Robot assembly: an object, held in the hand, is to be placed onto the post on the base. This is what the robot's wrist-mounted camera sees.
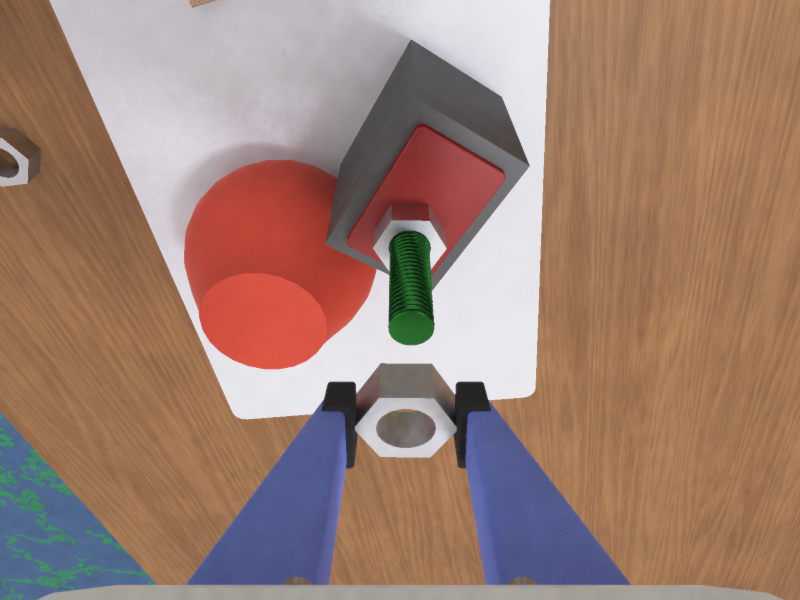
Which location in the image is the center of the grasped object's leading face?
(405, 393)
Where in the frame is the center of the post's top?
(411, 329)
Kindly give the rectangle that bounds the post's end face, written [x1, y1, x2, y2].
[389, 312, 433, 345]
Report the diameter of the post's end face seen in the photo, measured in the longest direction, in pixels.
43
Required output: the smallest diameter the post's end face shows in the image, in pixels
33
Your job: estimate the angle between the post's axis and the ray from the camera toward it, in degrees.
41
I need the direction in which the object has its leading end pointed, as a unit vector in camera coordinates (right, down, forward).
[0.00, -0.61, 0.79]
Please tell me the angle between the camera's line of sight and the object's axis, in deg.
47
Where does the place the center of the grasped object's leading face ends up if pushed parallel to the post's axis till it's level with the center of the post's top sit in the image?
(405, 336)
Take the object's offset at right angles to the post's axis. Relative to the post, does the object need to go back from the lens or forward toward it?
Forward toward the lens, 2.9 mm.
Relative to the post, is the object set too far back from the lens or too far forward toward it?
Too far back from the lens, 2.9 mm.
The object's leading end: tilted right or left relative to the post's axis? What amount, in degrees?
0 degrees
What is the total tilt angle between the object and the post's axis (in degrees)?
0
